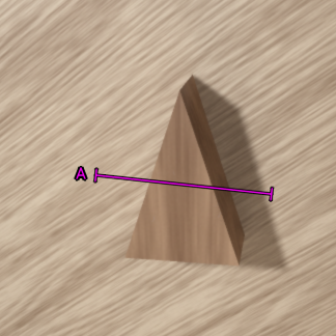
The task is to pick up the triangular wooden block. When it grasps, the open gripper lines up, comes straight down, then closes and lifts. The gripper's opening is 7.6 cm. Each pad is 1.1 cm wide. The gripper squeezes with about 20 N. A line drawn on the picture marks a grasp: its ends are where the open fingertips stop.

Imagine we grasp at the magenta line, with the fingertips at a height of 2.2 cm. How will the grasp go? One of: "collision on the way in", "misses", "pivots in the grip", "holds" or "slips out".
holds
